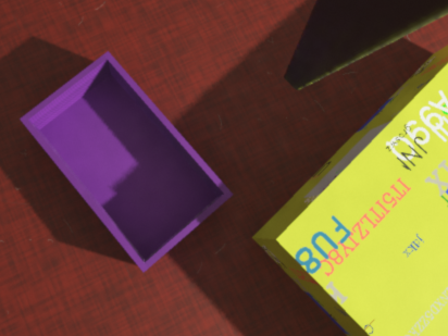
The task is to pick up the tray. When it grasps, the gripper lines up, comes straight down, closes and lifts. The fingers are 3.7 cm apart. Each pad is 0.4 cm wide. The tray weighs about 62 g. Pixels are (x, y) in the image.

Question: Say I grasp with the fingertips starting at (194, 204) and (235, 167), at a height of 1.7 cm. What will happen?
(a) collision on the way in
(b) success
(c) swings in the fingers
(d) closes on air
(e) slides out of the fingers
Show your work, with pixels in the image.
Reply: Way in: clear.
The fingers overlap it by 1.4 cm from their tips.
Width at the pads: 0.3 cm
Once gripped, the pads press on it head-on.
Weight: about 62 g
Center of mass: (126, 161), 6.2 cm horizontally from the middle of where it's gripped
The pads can hold that.
Answer: b
